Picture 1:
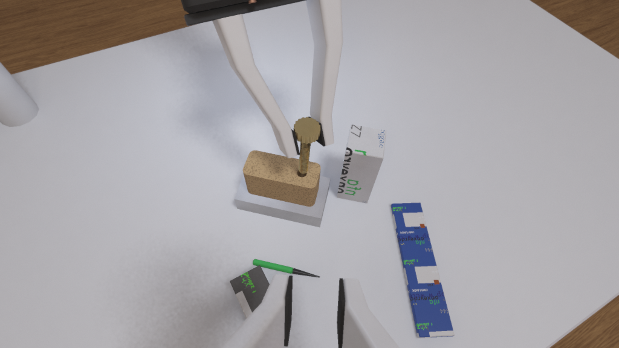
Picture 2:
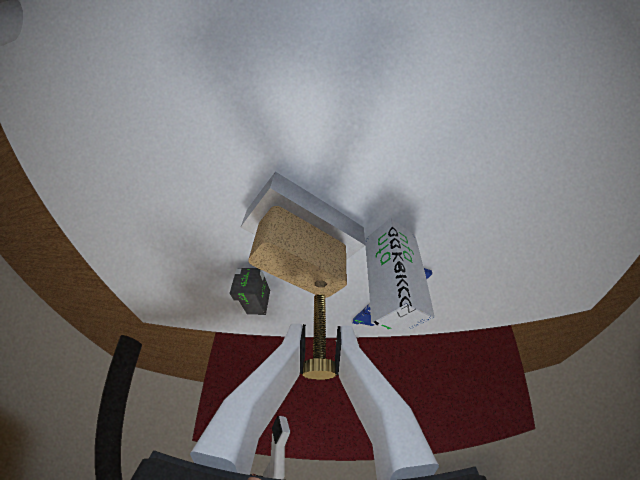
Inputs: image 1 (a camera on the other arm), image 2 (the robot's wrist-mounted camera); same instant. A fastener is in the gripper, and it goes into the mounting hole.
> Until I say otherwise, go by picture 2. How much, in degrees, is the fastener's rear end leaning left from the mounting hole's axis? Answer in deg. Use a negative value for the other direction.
-2.4
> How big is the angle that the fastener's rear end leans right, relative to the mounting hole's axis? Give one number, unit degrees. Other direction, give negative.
2.4
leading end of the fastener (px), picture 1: (303, 170)
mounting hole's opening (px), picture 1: (301, 173)
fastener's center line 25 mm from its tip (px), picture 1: (304, 152)
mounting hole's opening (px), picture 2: (320, 284)
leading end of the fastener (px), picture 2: (319, 296)
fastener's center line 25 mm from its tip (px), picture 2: (319, 330)
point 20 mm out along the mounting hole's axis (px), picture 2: (319, 309)
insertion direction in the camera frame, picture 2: [0.05, -0.72, 0.69]
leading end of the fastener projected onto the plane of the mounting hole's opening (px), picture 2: (320, 286)
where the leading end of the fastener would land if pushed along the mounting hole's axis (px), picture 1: (303, 175)
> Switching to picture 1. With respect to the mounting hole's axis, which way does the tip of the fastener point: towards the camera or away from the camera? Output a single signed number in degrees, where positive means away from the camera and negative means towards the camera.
-0.8
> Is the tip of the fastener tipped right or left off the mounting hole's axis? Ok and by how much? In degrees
2.3° left
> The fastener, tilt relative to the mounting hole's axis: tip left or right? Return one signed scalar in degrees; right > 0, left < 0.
-2.3
